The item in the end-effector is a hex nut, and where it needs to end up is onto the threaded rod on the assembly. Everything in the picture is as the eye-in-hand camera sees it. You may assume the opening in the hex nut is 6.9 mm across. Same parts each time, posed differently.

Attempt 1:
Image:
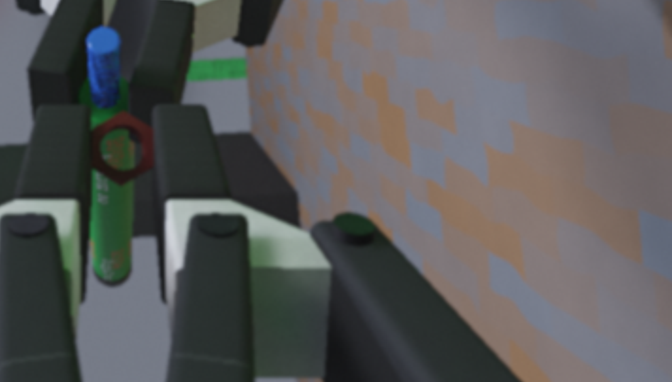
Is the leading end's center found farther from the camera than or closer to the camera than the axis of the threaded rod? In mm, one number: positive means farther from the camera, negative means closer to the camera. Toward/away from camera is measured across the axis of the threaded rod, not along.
-23.4
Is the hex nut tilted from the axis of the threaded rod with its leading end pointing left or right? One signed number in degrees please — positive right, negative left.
-4

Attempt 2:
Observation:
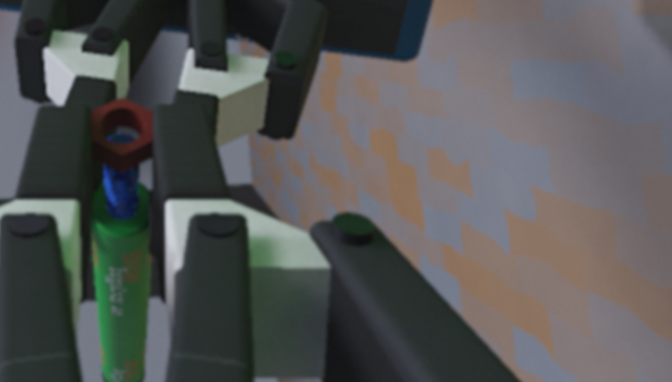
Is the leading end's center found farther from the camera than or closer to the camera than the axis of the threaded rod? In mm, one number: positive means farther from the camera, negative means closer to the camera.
0.3
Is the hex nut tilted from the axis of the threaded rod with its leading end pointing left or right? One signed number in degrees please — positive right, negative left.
-1

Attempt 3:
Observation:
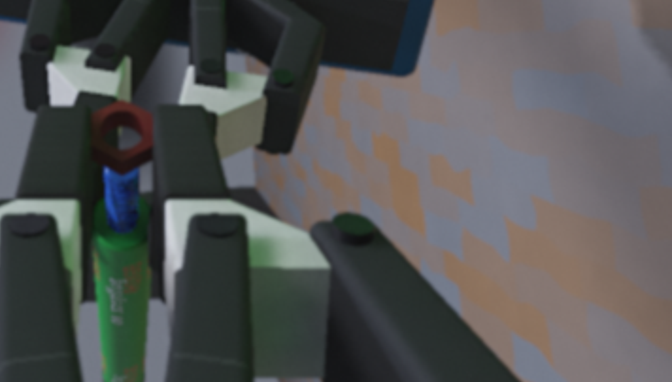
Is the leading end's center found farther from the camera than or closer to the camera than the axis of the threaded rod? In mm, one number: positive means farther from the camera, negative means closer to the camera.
0.0
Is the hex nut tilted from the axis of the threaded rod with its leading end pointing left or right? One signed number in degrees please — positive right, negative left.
0

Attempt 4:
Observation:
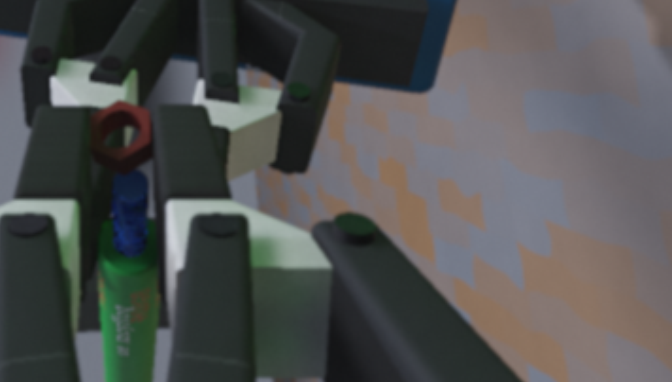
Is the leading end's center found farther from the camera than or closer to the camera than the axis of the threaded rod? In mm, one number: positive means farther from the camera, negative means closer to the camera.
6.2
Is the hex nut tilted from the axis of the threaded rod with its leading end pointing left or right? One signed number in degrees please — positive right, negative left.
9

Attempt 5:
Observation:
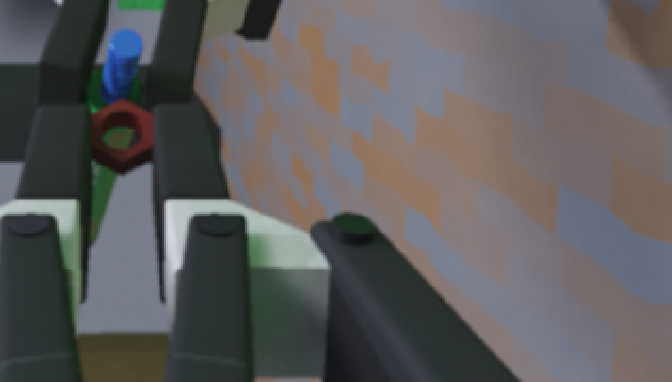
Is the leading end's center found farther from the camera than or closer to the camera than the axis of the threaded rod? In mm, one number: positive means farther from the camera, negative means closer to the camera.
-18.9
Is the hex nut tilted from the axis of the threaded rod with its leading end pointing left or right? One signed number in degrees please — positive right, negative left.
9

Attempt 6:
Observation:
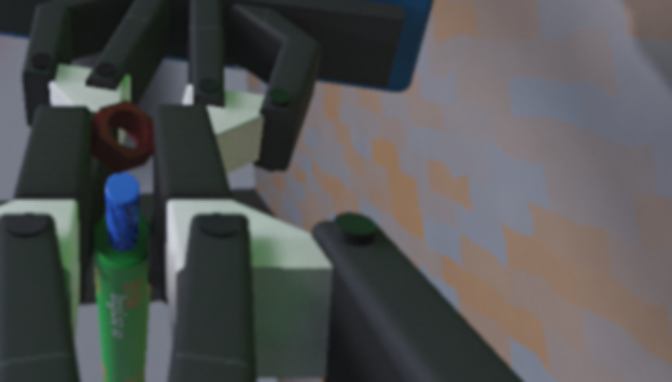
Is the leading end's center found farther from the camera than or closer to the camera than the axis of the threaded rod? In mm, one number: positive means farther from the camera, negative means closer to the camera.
1.1
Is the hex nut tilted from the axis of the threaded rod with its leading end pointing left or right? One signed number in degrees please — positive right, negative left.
-22

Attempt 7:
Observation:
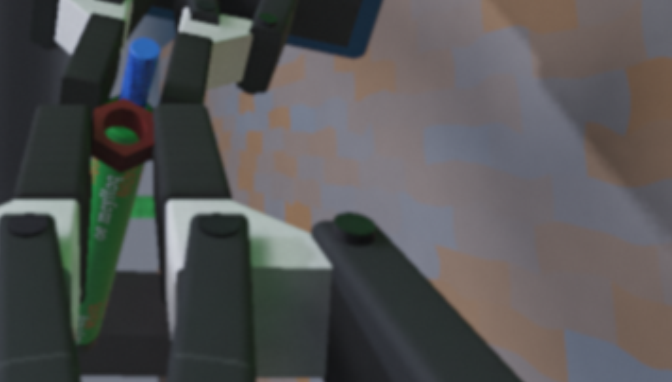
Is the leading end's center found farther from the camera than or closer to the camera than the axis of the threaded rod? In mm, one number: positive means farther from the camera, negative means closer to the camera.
-28.3
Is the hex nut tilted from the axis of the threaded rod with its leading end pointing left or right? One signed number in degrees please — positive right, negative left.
0
